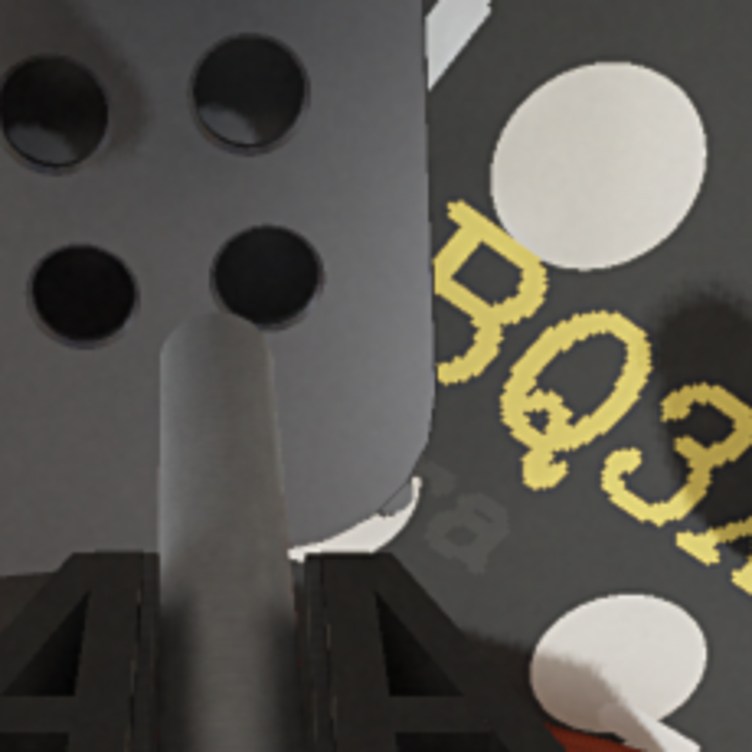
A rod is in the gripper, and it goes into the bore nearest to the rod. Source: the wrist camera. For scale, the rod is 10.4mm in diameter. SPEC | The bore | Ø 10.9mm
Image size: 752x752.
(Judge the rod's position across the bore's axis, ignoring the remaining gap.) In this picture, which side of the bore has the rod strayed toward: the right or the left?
It has strayed toward the left.

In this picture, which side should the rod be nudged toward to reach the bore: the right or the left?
It should be nudged toward the right.

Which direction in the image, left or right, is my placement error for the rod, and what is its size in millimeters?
Left, 5.2 mm

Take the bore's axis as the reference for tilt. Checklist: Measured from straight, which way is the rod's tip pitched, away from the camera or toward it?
The tip is pitched 2° toward the camera.

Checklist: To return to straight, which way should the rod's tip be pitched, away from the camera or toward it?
The tip should be pitched 2° away from the camera.

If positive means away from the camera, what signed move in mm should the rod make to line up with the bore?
+3.2 mm
